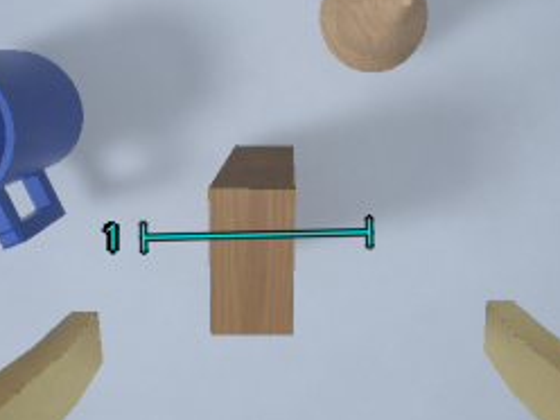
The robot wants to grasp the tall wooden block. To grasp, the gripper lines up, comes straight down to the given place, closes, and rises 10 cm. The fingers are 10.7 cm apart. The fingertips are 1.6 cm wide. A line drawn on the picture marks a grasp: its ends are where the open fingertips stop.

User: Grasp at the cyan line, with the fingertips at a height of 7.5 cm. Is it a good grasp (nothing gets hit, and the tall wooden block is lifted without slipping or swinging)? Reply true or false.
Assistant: true
